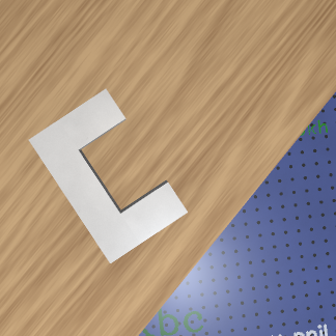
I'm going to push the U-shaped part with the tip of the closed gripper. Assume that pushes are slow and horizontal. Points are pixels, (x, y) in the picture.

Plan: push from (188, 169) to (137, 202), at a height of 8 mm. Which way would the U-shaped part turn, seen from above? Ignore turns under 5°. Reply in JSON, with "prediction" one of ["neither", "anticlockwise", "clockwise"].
{"prediction": "clockwise"}
